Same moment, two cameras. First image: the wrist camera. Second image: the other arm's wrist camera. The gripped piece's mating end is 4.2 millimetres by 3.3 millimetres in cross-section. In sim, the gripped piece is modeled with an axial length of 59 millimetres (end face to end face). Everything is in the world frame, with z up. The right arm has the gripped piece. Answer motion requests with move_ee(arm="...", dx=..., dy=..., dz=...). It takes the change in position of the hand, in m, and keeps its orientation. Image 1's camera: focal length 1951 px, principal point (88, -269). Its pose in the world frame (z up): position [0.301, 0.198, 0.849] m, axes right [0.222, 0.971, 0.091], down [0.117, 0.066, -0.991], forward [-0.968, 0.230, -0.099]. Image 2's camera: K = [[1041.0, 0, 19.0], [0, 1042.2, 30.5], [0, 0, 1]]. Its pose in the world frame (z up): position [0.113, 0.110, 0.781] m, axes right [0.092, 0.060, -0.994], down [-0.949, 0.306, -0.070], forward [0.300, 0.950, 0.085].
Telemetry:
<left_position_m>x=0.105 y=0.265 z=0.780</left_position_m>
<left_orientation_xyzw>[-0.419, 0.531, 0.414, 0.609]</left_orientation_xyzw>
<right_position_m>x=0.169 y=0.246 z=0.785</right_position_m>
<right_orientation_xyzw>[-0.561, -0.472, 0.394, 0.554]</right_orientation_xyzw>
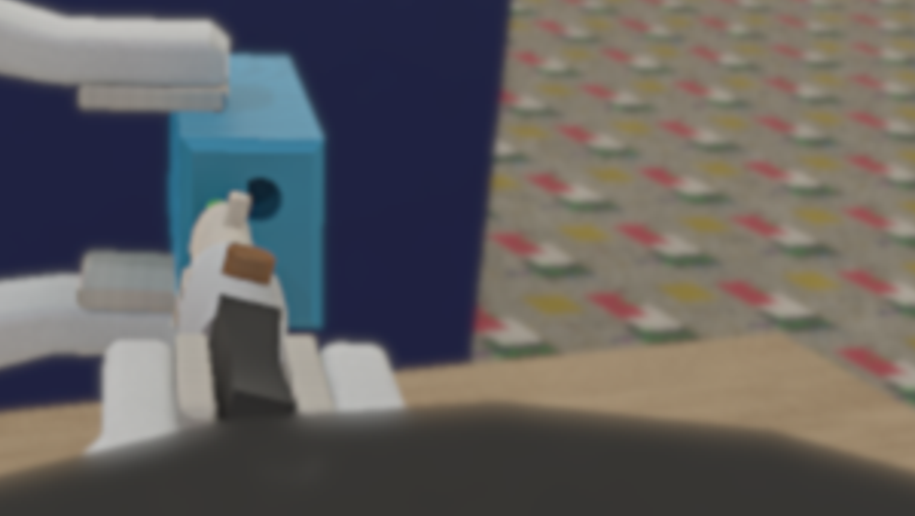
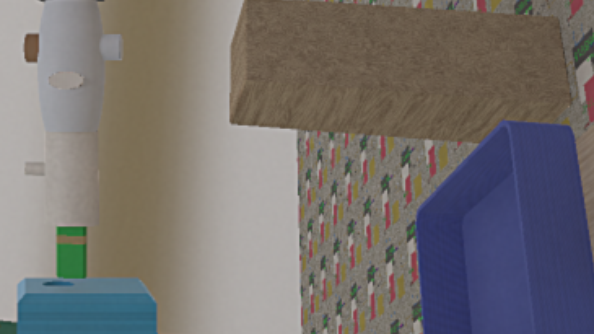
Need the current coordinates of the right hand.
x=0.169 y=0.246 z=0.785
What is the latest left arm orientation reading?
[-0.419, 0.531, 0.414, 0.609]
